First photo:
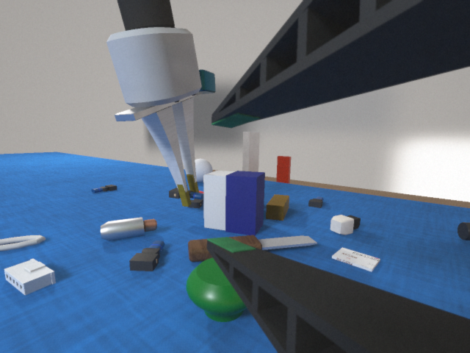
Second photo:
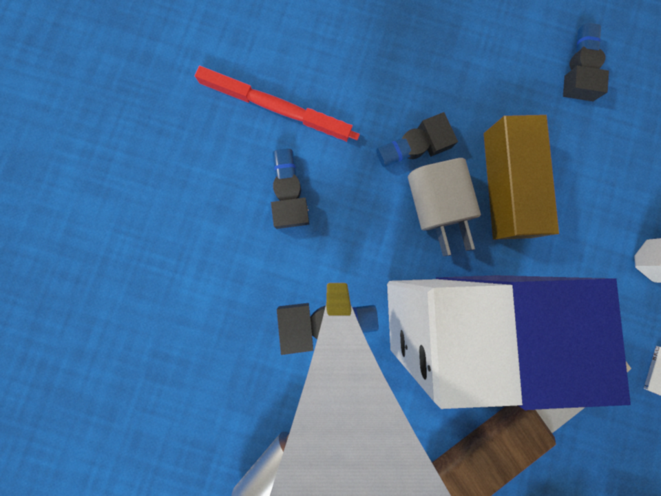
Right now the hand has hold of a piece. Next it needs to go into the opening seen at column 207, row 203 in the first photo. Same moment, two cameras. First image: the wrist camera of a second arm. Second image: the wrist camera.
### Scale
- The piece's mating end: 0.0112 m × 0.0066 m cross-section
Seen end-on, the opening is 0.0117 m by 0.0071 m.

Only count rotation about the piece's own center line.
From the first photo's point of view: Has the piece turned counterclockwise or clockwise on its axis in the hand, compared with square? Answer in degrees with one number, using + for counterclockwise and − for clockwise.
-16.7
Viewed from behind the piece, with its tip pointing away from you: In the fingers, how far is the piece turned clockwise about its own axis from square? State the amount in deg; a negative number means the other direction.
-16.7
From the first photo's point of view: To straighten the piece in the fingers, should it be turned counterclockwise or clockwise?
counterclockwise
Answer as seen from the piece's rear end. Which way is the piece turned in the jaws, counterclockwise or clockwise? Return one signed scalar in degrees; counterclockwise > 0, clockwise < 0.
16.7
